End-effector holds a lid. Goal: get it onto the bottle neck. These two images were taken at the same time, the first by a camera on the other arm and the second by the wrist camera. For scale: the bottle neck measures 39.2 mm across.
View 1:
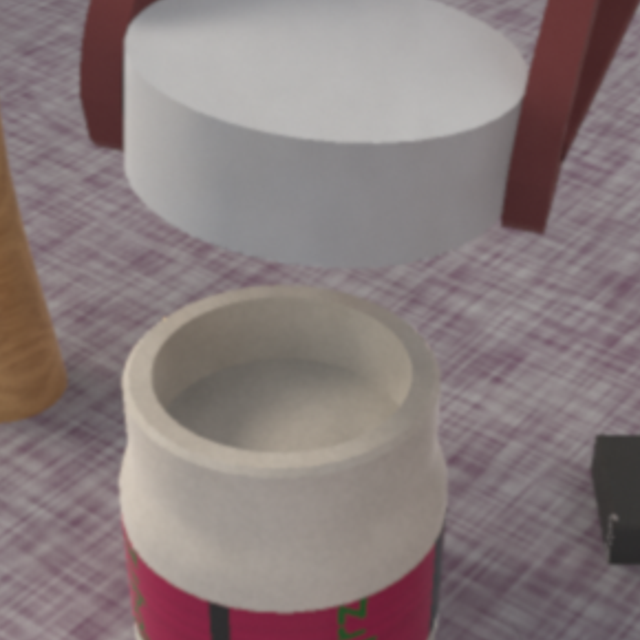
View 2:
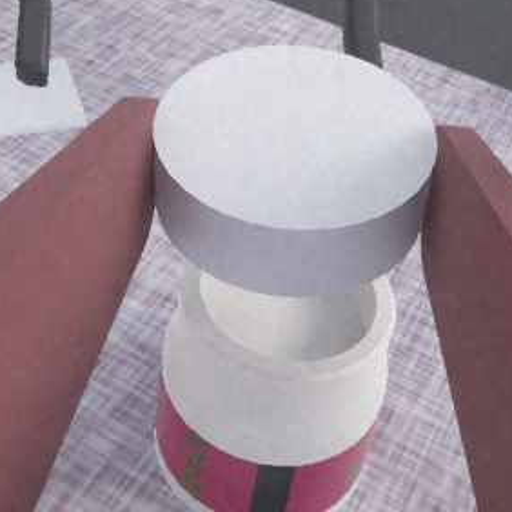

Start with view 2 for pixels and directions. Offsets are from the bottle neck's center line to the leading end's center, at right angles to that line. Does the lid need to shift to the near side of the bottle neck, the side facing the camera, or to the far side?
far

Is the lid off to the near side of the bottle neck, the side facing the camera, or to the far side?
near

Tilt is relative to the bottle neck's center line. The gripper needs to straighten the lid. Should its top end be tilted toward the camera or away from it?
away

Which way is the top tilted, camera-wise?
Toward the camera.

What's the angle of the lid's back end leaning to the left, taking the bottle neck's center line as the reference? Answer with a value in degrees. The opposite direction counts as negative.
4.0

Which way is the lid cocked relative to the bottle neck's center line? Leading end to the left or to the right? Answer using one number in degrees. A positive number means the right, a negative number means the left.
4.0
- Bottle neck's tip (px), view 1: (281, 369)
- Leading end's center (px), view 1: (316, 171)
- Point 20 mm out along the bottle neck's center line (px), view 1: (278, 228)
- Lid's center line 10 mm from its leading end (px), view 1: (324, 87)
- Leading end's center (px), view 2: (289, 193)
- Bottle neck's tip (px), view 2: (289, 289)
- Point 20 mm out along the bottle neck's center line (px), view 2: (305, 205)
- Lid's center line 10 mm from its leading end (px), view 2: (293, 146)
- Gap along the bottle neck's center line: 26 mm
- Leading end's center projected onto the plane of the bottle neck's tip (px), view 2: (268, 303)
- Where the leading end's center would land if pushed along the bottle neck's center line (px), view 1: (316, 354)
